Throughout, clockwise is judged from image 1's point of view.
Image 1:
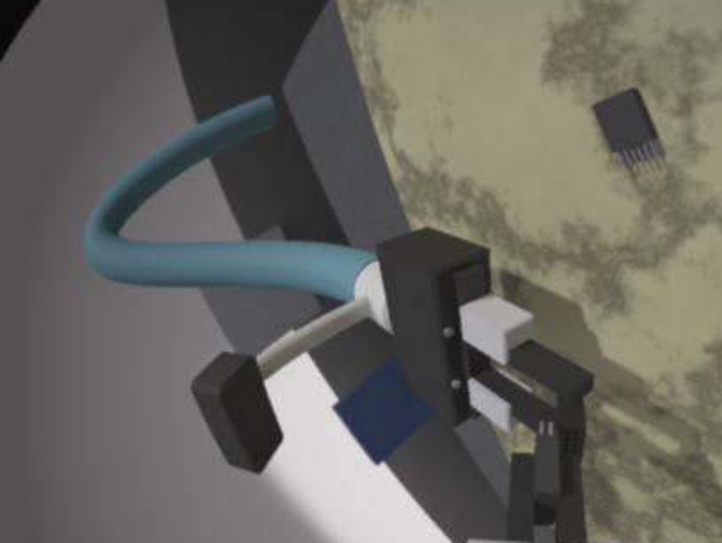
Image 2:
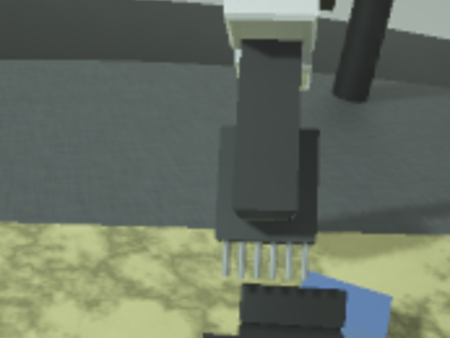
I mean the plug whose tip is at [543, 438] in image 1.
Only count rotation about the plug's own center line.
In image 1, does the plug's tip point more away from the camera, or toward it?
Away
